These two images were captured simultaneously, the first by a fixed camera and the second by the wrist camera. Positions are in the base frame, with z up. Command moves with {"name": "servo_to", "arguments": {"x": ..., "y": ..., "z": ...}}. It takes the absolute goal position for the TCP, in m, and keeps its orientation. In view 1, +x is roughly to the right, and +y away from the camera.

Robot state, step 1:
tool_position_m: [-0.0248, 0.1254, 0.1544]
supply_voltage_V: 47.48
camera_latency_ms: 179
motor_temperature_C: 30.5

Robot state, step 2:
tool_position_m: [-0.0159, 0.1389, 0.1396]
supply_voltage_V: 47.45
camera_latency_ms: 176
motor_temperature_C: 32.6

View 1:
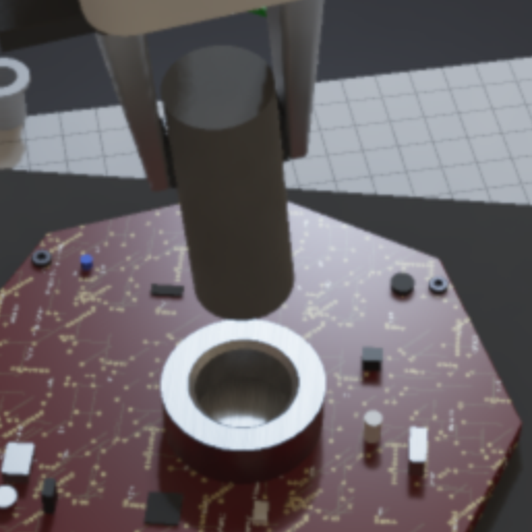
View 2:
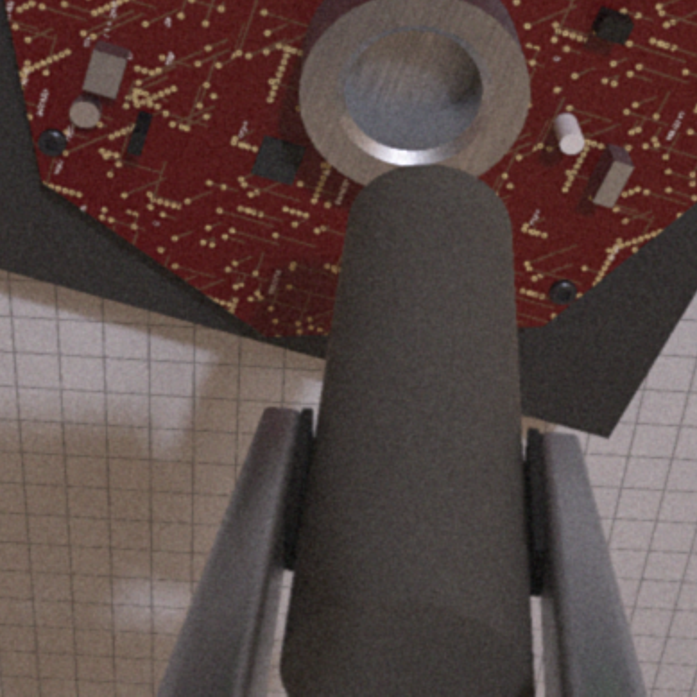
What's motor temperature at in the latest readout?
32.6 C
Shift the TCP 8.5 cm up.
{"name": "servo_to", "arguments": {"x": -0.0159, "y": 0.1389, "z": 0.2246}}
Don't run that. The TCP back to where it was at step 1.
{"name": "servo_to", "arguments": {"x": -0.0248, "y": 0.1254, "z": 0.1544}}
